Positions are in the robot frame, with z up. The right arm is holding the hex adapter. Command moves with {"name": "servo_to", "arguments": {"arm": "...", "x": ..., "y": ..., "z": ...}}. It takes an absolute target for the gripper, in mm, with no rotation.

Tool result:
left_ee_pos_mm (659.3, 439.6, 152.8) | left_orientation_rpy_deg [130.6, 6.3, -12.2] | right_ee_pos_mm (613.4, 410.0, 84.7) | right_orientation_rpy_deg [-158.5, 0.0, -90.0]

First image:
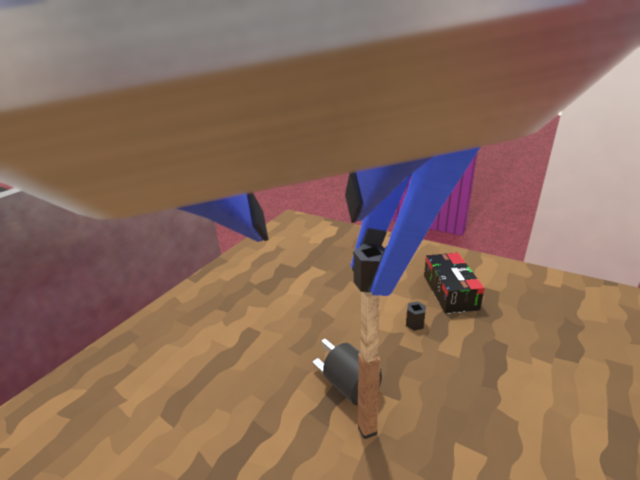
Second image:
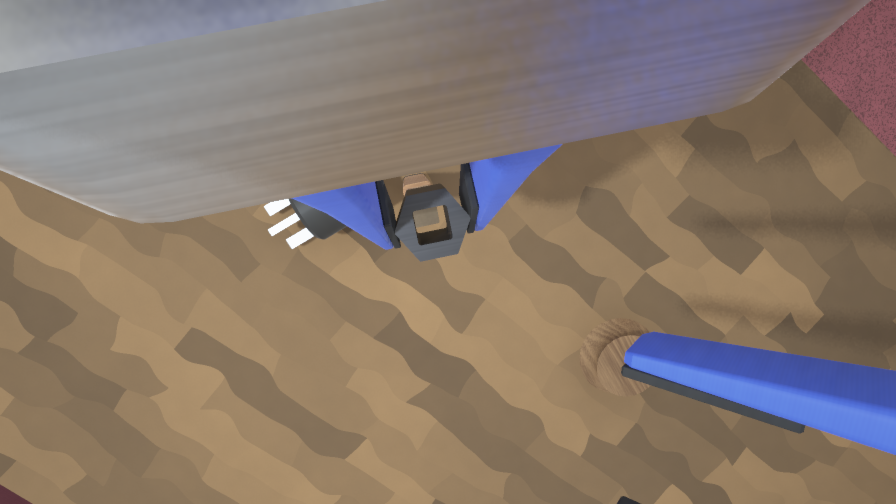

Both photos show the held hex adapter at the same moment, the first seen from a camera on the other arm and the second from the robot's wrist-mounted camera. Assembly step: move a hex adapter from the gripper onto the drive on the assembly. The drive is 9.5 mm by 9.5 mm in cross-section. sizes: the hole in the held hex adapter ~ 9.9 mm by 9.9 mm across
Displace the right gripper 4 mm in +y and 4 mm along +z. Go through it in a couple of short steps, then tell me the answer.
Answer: Now at (613.4, 410.0, 84.7)
Move by (0.0, 4.0, 4.0)
x: 613.4 + 0.0 = 613.4
y: 410.0 + 4.0 = 414.0
z: 84.7 + 4.0 = 88.7
=> {"name": "servo_to", "arguments": {"arm": "right", "x": 613.4, "y": 414.0, "z": 88.7}}
